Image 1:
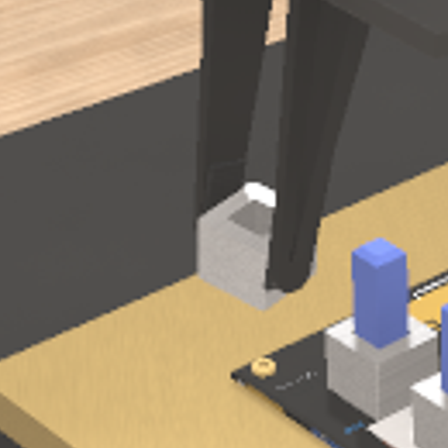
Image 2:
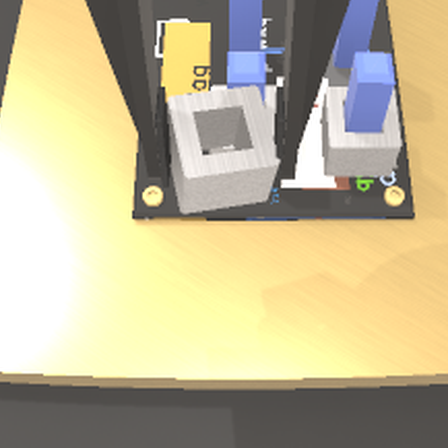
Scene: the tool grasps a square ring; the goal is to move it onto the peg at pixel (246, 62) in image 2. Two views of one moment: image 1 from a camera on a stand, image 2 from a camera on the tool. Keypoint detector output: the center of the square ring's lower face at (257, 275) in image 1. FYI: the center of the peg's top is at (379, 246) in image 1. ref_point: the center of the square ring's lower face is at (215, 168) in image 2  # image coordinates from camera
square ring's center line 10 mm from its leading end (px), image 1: (258, 239)
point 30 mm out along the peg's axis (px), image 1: (375, 129)
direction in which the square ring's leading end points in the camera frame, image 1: [-0.10, 0.75, 0.65]
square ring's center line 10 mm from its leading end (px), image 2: (220, 145)
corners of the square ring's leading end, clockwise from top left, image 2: (164, 137), (248, 126), (268, 201), (180, 215)
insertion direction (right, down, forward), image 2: [0.00, 0.49, 0.87]
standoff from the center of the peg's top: 1.4 mm
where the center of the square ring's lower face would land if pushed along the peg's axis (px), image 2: (215, 172)
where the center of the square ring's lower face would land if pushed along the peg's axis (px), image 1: (257, 280)

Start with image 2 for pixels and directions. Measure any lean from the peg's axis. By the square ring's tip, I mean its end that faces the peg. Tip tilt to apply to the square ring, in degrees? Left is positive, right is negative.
-7°

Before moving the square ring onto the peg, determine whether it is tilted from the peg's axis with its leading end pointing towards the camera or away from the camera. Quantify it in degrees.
0°

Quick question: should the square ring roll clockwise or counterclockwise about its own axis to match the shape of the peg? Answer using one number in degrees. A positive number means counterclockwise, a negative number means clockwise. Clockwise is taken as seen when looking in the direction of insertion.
-13

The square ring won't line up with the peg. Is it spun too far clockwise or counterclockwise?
It's spun 13° too far counterclockwise.

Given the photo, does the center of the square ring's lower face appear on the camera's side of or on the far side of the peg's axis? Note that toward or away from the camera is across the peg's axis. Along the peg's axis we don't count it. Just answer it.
camera's side

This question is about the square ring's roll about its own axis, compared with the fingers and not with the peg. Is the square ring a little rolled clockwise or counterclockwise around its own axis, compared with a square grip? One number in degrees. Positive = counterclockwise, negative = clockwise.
+13

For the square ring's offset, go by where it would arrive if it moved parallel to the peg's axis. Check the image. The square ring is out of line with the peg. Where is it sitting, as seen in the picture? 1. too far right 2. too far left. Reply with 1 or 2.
2

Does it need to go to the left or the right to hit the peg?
right

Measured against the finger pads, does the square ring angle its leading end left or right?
left

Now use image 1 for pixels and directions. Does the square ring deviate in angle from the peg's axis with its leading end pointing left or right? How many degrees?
left, 4°

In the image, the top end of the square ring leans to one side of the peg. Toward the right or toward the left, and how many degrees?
Toward the right, 4°

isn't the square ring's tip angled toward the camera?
no

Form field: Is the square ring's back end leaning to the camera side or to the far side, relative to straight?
The back end leans 5° to the camera side.
